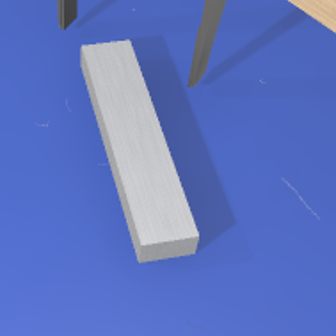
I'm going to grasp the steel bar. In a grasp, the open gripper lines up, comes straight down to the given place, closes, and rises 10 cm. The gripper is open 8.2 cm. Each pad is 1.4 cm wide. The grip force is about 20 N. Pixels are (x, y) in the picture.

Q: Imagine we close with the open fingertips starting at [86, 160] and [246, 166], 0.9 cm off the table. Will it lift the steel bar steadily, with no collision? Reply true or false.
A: false
